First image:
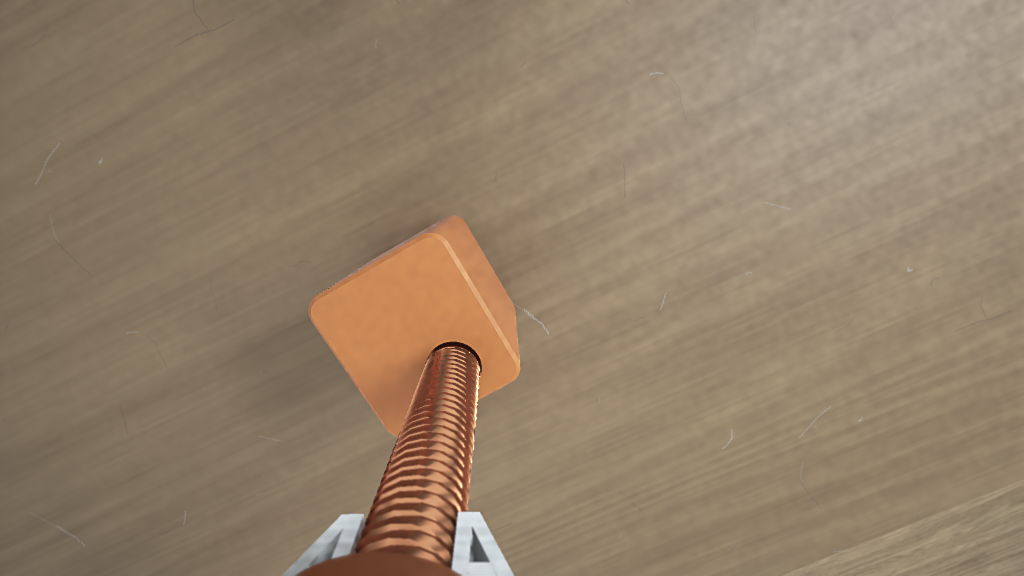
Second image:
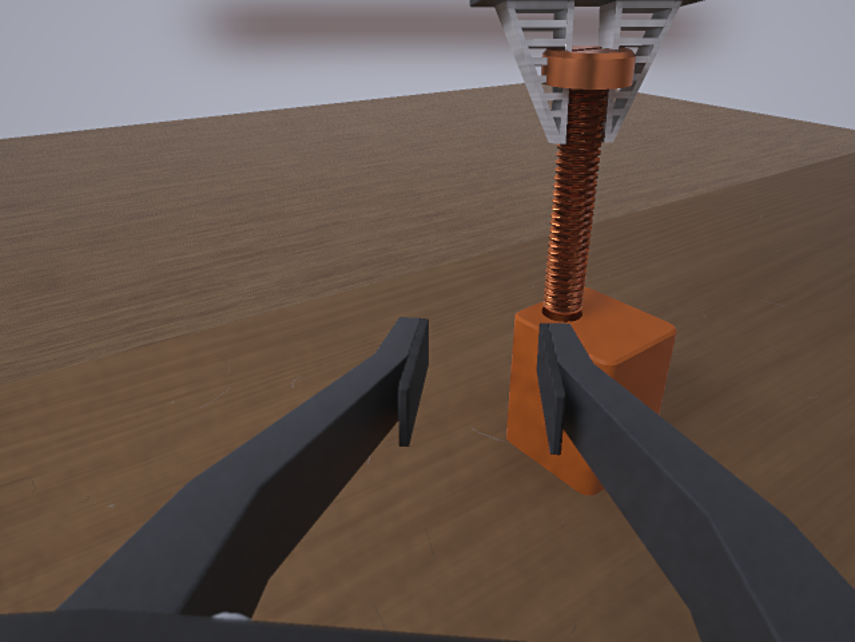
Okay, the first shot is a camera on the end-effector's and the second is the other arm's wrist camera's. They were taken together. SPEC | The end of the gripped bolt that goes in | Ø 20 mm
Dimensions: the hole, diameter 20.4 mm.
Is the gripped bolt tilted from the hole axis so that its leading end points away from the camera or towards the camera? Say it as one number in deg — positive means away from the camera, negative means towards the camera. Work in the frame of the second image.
0
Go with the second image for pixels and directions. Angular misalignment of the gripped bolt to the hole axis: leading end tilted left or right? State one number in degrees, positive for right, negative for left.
0
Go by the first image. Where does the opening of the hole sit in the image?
[453, 368]
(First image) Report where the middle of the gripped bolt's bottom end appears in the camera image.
[453, 371]
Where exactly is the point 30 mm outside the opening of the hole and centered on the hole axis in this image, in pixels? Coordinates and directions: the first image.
[443, 406]
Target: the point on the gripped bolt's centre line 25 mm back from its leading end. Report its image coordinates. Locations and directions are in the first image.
[445, 403]
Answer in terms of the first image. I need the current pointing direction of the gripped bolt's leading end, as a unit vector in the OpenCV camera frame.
[-0.02, -0.23, 0.97]
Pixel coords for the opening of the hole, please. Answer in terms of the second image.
[561, 312]
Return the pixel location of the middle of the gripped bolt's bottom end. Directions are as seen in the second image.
[562, 306]
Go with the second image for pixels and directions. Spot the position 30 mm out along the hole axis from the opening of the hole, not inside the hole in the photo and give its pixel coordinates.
[568, 257]
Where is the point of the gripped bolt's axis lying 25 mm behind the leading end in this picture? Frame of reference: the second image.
[567, 260]
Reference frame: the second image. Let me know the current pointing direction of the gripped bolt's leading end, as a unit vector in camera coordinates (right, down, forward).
[0.00, 0.89, 0.46]
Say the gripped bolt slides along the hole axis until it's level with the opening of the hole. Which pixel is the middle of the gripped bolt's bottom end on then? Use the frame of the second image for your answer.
[561, 312]
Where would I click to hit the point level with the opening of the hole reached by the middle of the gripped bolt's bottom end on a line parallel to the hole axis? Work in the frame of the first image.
[453, 368]
